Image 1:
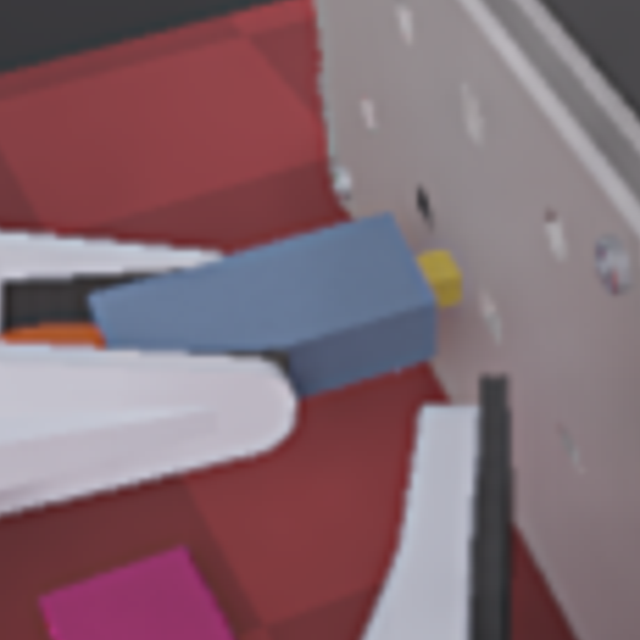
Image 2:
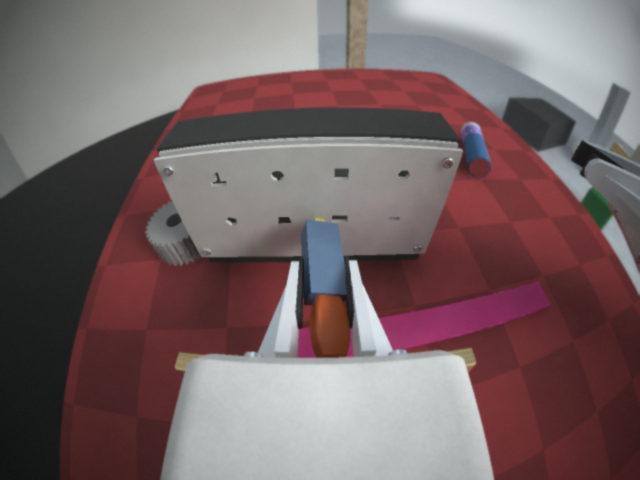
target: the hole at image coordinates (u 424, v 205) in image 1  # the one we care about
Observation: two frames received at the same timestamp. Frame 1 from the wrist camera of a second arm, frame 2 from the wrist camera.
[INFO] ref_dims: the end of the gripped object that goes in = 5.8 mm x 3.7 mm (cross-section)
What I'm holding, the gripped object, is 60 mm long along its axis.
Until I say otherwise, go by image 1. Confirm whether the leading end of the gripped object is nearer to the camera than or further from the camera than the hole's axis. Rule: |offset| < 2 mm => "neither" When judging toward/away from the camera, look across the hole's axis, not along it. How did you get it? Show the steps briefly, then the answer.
Image 1: tip at x=454, y=271, hole at x=424, y=205
Image 2: tip at x=318, y=220, hole at x=284, y=220
Let g be the gap along the axis, d the offset away from image 1's camera, and s the offset downward in image 1
s ≈ 8.2 mm
In image 1 it looks -1.5 mm out along the axis: 0.98 g + 0.2 d = -1.5
In image 2 it looks 14.8 mm across the axis (right is positive): -0.72 d + 0.7 s = 14.8
Solving: g = 1.0 mm, d = -12.6 mm
Answer: nearer

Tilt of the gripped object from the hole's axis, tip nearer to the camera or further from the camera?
further

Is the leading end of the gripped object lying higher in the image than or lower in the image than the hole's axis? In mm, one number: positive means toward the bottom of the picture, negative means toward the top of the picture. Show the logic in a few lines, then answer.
Tip at x=454, y=271, hole at x=424, y=205
Gap along the axis ≈ 1.1 mm
Pushed straight in, it lands at x=463, y=269
Its miss has a component of 71.3 px toward the bottom of the picture
Scale that way ≈ 8.74 px/mm
Offset = 71.3 / 8.74 = 8.2 mm
Answer: 8.2

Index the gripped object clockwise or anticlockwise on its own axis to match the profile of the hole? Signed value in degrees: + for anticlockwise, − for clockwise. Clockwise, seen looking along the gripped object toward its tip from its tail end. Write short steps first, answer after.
Across its tip, its midline runs from x=446, y=256 to x=462, y=287
Matched to the hole, that would run from x=446, y=261 to x=462, y=282
So it's rolled about 17° clockwise
Answer: 17

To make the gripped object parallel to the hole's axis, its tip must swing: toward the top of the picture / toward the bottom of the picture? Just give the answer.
down

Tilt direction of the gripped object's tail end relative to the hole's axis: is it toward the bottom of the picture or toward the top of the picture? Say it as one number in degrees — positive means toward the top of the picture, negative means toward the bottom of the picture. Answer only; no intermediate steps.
-2
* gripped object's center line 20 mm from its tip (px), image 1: x=282, y=322
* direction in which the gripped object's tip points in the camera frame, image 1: [0.91, -0.27, 0.31]
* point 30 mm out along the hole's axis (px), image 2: x=278, y=277
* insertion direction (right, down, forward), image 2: [0.00, -0.77, 0.64]
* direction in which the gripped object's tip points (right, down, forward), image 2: [-0.08, -0.77, 0.64]
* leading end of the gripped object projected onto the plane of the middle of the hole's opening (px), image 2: x=318, y=219

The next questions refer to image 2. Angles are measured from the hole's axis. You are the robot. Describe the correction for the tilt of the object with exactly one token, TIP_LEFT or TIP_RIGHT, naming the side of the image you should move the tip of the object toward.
TIP_RIGHT

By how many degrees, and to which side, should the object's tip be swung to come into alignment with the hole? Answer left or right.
4 degrees, right
